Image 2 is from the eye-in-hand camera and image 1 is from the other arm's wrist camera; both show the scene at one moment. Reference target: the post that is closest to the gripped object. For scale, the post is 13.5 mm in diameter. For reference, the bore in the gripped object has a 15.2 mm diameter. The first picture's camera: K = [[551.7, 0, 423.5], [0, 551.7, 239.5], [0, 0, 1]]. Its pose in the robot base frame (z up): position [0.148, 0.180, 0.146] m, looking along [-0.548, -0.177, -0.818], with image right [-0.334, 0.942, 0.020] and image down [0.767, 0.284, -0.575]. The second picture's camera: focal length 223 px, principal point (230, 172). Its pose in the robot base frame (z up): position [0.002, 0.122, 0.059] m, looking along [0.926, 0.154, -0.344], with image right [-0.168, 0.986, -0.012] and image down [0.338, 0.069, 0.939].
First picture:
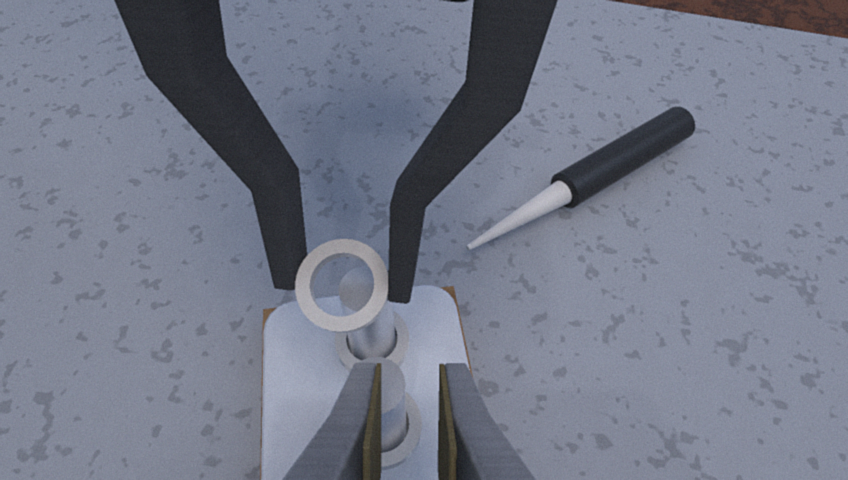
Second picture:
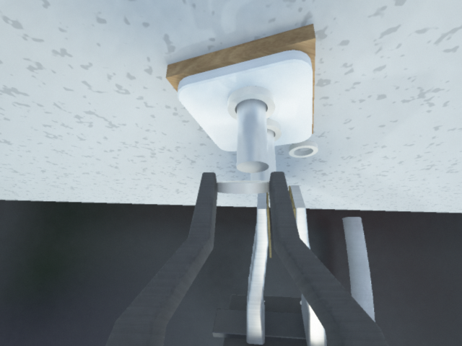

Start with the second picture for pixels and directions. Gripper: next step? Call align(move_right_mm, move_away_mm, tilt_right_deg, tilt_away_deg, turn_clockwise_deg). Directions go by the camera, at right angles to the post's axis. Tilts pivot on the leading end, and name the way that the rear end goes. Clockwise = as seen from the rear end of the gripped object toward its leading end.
align(4.2, -3.1, 0, -20, 0)

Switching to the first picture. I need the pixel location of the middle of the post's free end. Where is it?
(365, 288)

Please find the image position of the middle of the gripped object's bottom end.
(344, 287)

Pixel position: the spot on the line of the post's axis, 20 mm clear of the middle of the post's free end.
(359, 243)

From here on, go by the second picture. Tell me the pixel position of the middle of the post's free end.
(252, 167)

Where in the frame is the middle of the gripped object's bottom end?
(242, 181)

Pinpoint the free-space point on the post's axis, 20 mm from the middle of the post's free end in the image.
(253, 215)

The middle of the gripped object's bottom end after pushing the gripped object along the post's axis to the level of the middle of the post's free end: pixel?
(242, 170)

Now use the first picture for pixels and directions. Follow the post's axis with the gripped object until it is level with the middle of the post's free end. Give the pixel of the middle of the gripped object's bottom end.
(346, 297)

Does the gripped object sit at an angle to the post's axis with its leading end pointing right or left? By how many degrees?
right, 6 degrees

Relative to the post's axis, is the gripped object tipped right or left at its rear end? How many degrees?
left, 6 degrees
